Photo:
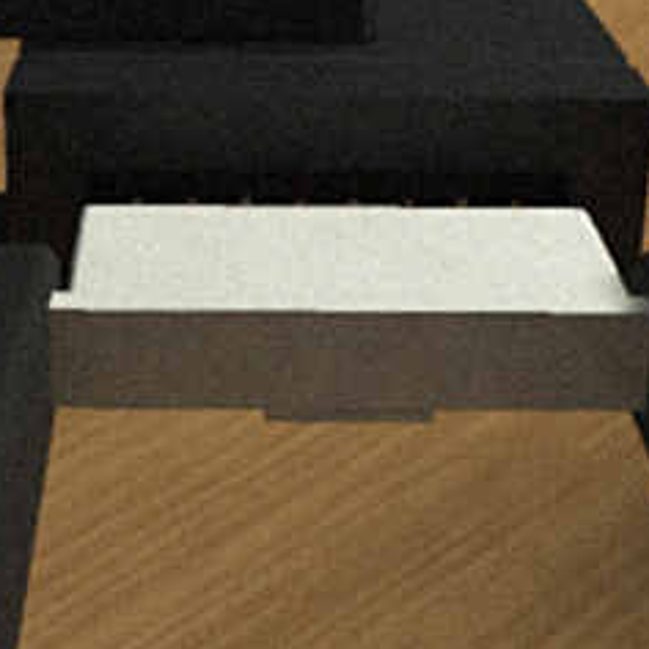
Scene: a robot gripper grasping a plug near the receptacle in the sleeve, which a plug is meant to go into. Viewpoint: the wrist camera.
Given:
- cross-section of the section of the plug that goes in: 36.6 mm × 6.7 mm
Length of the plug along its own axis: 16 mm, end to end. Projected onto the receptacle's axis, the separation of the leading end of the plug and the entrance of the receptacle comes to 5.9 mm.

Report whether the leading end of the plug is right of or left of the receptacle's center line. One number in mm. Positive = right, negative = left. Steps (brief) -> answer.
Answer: Leading end at (333, 247), receptacle at (328, 212)
Gap along the axis ≈ 5.9 mm
Pushed straight in, it lands at (328, 212)
Its miss has a component of 0.0 px right
Scale that way ≈ 13.06 px/mm
Offset = 0.0 / 13.06 = 0.0 mm
Final answer: 0.0

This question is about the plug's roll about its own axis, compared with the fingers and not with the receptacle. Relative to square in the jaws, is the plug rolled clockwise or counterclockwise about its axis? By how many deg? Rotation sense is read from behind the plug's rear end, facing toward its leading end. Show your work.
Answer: Across its leading end, its midline runs from (82, 246) to (582, 249)
Square in the fingers, that would run from (82, 246) to (582, 249)
So it's rolled about 0°
Final answer: 0 degrees

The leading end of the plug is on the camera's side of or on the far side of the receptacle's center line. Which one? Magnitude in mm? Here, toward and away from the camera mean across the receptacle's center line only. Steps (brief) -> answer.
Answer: Leading end at (333, 247), receptacle at (328, 212)
Gap along the axis ≈ 5.9 mm
Pushed straight in, it lands at (328, 212)
Its miss has a component of 0.0 px away from the camera
Scale that way ≈ 11.85 px/mm
Offset = 0.0 / 11.85 = 0.0 mm
Final answer: 0.0 mm

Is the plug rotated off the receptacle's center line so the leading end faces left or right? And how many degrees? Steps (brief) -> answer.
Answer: Leading end at (333, 247)
10 mm back along its center line: (344, 315)
If it were straight, that would be at (344, 315)
The difference has a component of 0.0 px right
At about 14.94 px/mm, that's 0.0 / 14.94 = 0.0 mm
Its rear end leans asin(0.0 / 10) = 0° that way
Final answer: 0 degrees
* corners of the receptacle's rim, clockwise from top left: (85, 168), (571, 172), (564, 256), (87, 252)
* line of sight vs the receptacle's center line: 26 degrees
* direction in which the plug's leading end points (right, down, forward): [-0.02, -0.32, 0.95]
